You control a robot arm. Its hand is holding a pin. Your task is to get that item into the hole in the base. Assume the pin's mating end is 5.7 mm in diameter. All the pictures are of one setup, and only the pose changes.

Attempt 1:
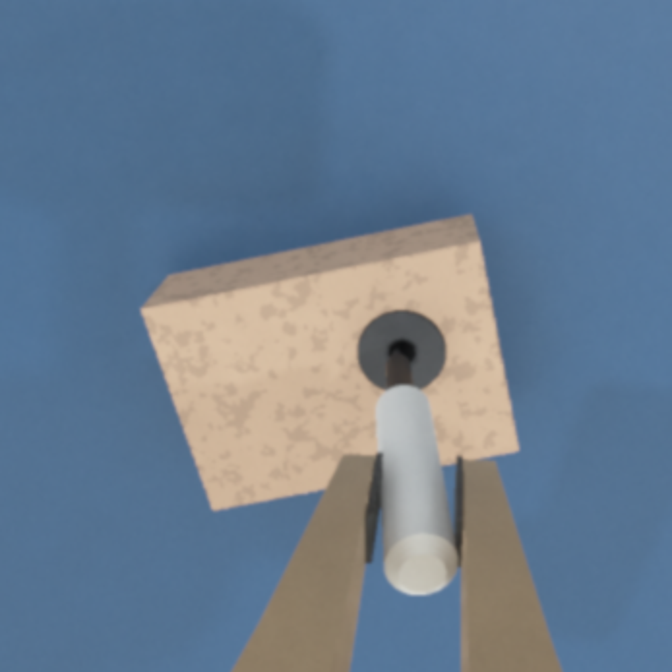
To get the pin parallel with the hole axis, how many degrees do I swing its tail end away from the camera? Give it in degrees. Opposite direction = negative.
0

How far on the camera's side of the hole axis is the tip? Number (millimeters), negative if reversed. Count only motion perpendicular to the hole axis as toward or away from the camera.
+2
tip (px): (396, 351)

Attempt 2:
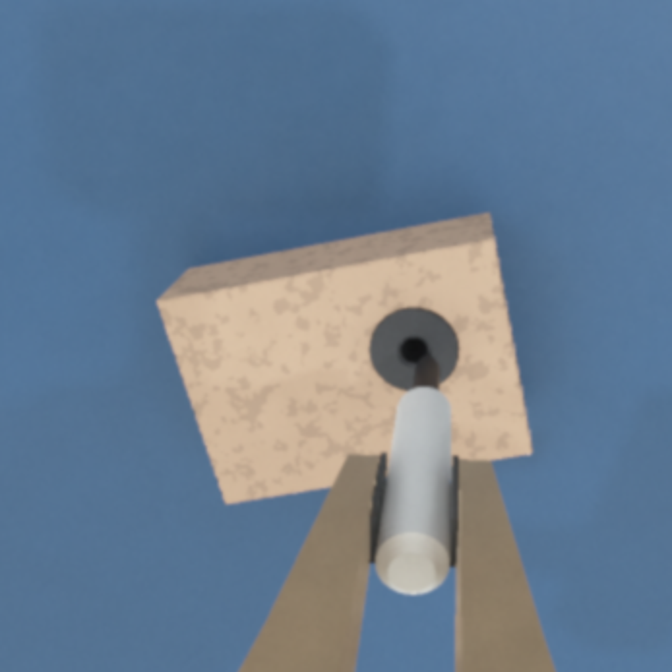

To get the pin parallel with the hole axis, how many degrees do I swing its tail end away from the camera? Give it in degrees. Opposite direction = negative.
0
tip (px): (428, 354)

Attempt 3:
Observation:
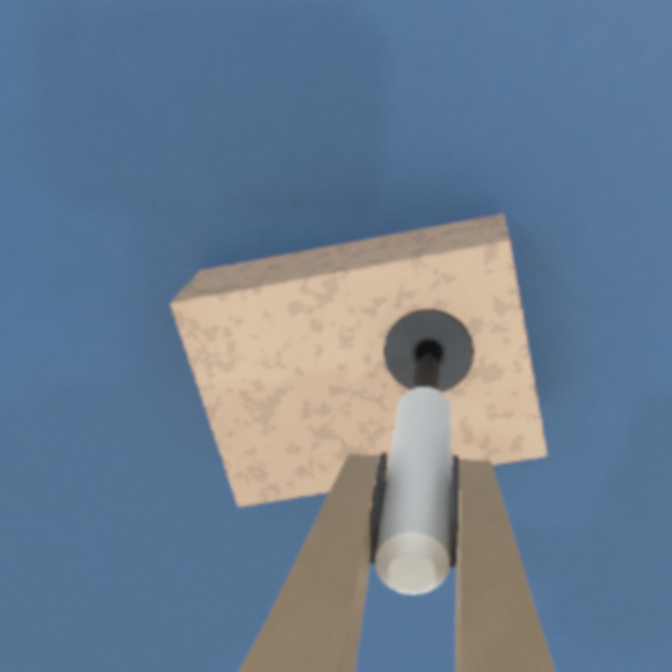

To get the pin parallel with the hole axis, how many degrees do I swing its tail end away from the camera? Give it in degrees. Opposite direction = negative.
0

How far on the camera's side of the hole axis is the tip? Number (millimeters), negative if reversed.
0
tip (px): (428, 354)

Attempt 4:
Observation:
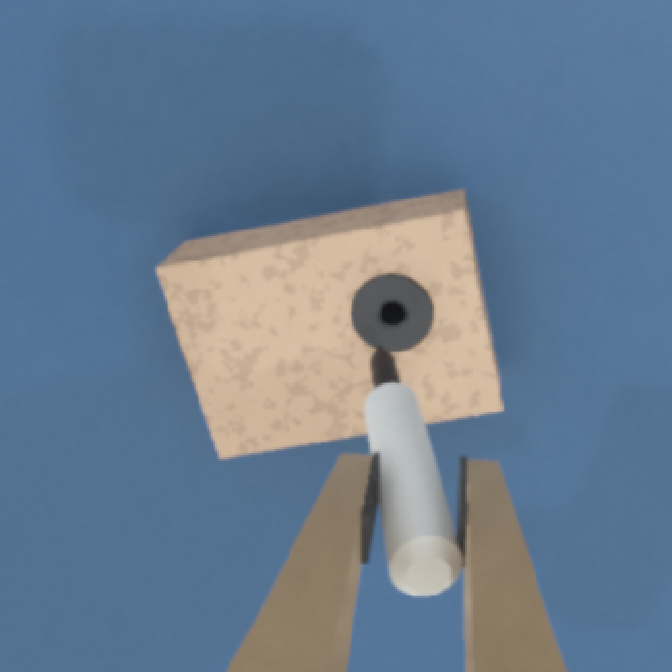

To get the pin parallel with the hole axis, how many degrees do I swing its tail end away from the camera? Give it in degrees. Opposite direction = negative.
0
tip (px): (378, 346)

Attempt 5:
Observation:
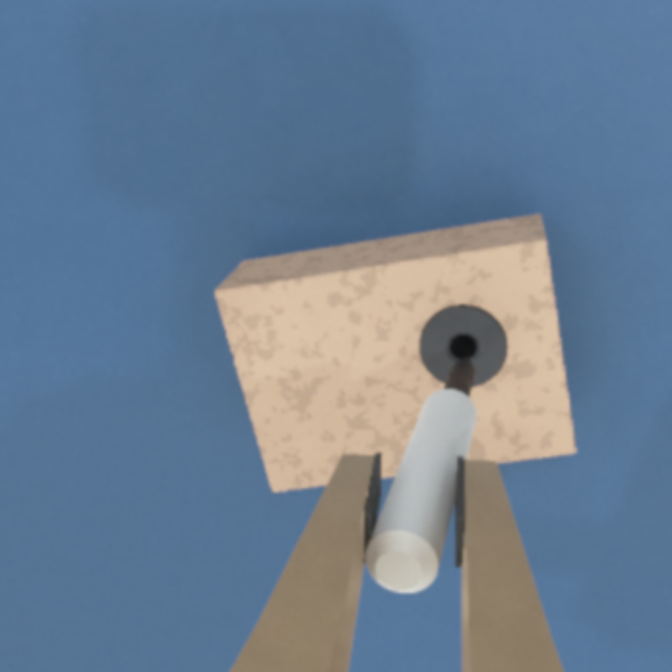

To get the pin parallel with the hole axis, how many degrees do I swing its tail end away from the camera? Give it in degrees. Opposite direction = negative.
0

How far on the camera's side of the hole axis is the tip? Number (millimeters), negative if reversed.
0
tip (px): (467, 358)

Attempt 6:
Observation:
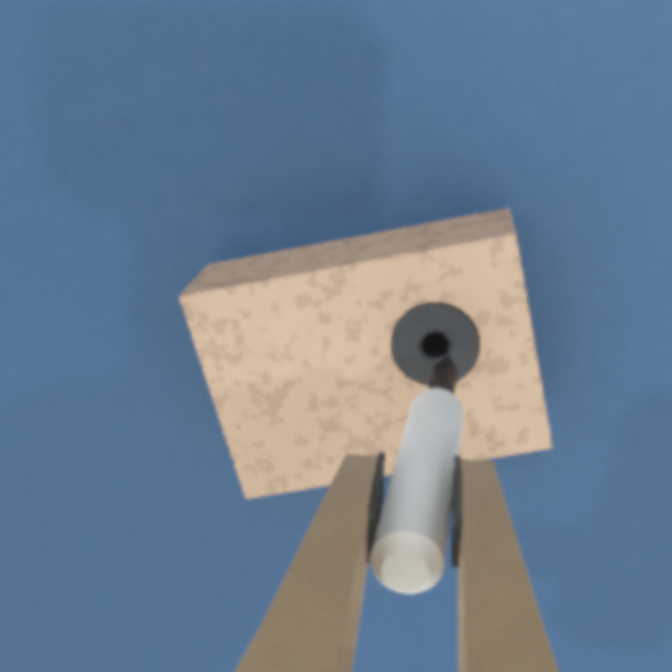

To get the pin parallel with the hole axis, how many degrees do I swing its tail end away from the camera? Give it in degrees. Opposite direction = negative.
0

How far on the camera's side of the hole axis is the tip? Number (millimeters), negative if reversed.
-1
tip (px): (448, 356)

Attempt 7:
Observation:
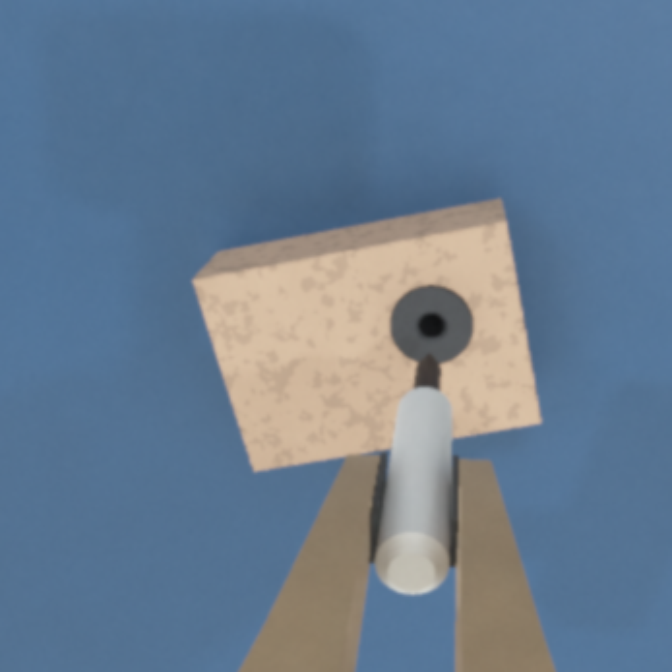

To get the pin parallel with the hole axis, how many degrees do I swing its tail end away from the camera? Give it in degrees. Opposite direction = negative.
0

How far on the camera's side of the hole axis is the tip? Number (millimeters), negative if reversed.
0
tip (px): (429, 354)

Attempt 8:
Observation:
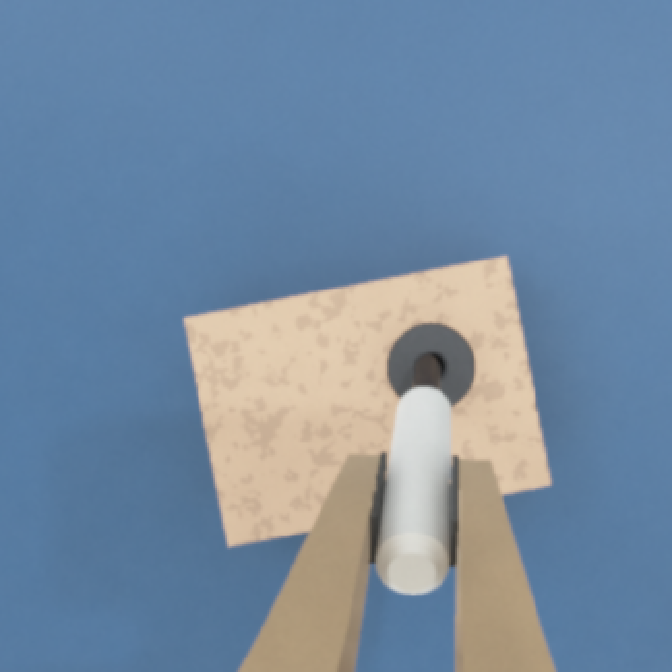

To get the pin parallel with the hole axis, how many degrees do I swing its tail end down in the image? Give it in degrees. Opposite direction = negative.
-21

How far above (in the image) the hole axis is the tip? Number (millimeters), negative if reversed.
+3
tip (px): (428, 354)
